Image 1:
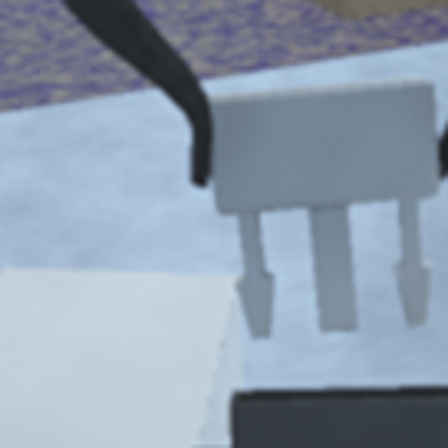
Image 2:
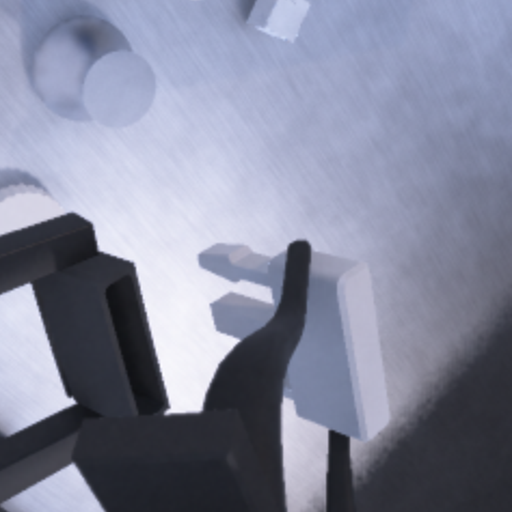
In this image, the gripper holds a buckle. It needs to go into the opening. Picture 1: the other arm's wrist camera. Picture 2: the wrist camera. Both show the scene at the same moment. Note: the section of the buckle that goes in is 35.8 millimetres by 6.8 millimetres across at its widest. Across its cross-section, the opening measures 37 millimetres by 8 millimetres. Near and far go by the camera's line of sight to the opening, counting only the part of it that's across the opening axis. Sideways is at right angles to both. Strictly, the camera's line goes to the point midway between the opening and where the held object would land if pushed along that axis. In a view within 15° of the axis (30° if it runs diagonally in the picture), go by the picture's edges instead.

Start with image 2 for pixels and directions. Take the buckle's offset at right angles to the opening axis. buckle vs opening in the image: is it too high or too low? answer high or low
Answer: high
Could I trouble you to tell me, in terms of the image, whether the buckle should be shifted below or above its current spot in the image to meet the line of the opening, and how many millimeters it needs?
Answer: Below, 16 mm
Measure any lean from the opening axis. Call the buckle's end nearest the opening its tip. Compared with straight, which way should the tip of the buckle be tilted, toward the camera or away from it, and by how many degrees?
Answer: Toward the camera, 6°
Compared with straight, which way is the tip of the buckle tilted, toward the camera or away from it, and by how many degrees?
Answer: Away from the camera, 6°
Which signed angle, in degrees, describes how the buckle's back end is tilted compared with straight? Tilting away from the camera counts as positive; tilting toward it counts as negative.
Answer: -6°
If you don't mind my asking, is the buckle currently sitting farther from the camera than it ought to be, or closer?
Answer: farther
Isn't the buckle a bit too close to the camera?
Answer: No
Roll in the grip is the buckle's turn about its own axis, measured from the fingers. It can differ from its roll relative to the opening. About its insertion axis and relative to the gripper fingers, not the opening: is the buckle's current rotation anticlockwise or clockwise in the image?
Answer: clockwise
